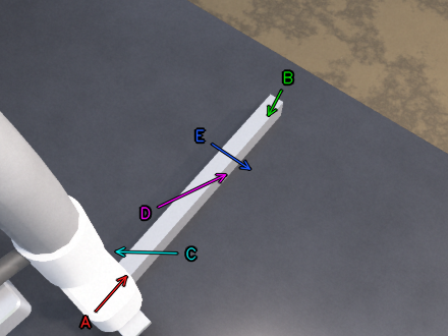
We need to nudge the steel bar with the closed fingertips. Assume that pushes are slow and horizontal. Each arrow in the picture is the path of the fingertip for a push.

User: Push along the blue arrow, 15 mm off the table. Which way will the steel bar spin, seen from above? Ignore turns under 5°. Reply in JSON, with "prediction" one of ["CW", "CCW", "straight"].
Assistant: {"prediction": "CW"}
